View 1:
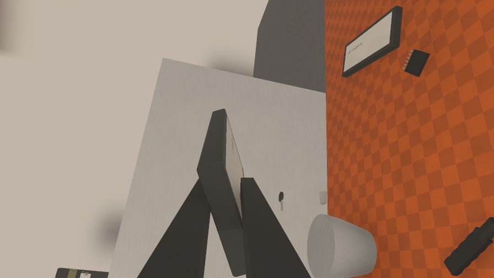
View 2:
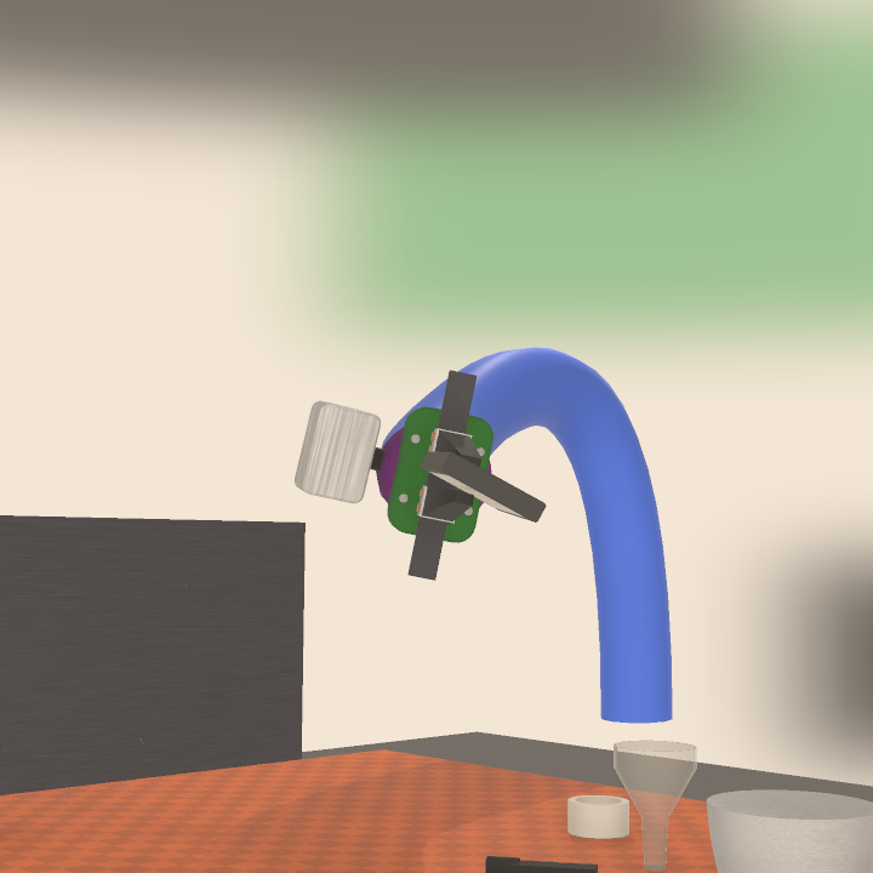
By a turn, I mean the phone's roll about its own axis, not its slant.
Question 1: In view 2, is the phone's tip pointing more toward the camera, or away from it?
Toward
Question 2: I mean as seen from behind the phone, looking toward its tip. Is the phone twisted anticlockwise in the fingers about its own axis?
Yes
